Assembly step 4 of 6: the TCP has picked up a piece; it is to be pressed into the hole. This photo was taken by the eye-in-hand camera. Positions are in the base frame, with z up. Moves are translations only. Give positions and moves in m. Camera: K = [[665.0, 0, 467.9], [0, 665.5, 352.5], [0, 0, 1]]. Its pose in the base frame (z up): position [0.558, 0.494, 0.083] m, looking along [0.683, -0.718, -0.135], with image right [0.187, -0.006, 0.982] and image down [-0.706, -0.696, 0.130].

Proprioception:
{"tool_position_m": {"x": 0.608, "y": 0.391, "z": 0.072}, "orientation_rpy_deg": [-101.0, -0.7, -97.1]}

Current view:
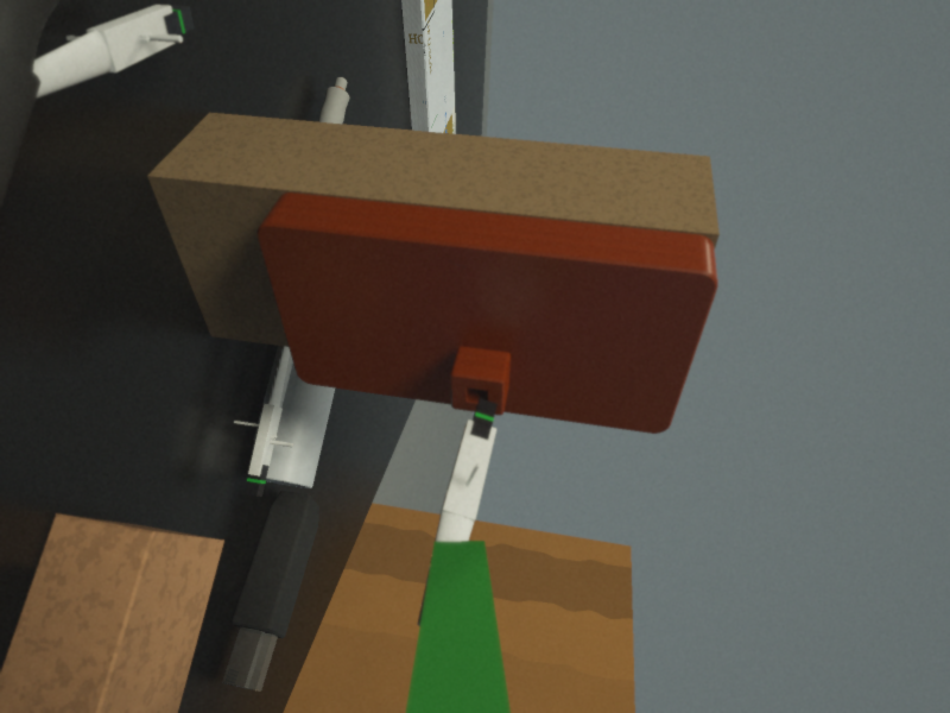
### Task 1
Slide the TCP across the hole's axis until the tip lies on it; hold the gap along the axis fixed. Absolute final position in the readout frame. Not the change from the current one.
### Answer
{"x": 0.608, "y": 0.392, "z": 0.070}
